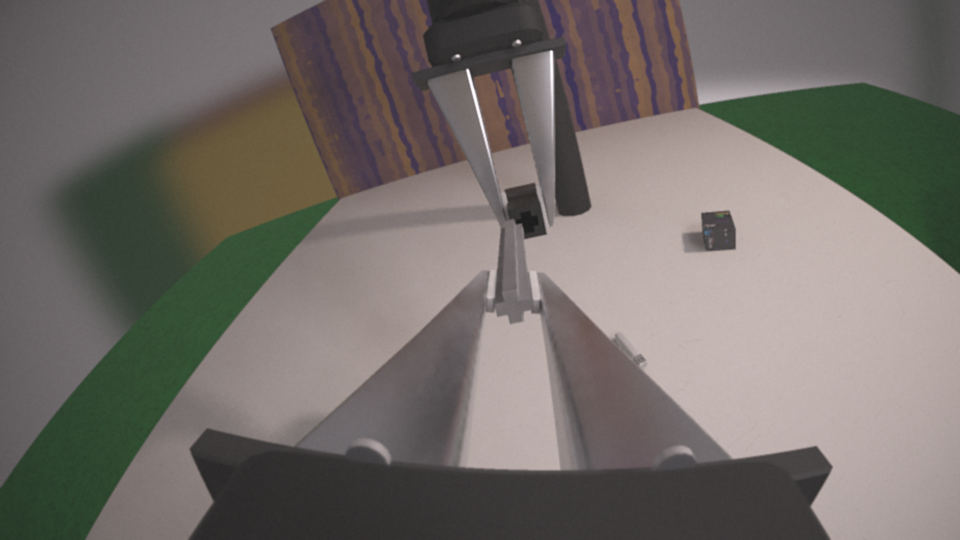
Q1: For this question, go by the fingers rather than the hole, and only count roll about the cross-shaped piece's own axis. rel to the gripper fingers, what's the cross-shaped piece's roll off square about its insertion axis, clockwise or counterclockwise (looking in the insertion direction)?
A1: counterclockwise
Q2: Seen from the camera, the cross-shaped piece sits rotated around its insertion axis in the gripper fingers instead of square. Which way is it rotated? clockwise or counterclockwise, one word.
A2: counterclockwise
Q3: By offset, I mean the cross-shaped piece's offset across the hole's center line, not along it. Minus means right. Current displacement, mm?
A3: 8.1 mm
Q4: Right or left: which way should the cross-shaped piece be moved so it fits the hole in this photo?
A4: right
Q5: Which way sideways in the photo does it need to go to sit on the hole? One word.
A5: right
